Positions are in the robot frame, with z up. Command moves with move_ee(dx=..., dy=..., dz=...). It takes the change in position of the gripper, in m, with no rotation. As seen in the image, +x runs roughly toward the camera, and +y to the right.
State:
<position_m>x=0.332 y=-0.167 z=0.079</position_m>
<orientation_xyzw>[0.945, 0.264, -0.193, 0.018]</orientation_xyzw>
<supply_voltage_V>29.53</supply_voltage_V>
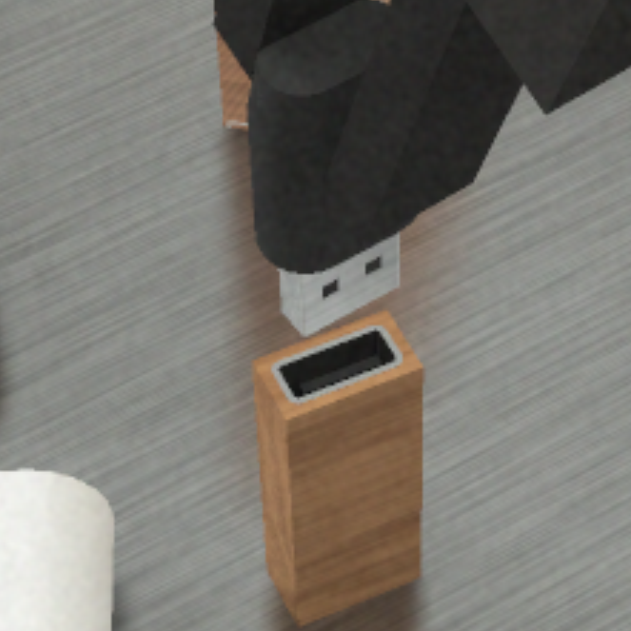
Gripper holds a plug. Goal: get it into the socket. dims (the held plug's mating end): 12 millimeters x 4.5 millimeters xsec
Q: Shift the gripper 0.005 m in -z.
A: move_ee(dx=0.000, dy=0.000, dz=-0.005)

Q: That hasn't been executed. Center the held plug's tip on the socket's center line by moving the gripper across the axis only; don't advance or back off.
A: move_ee(dx=-0.008, dy=0.000, dz=0.000)
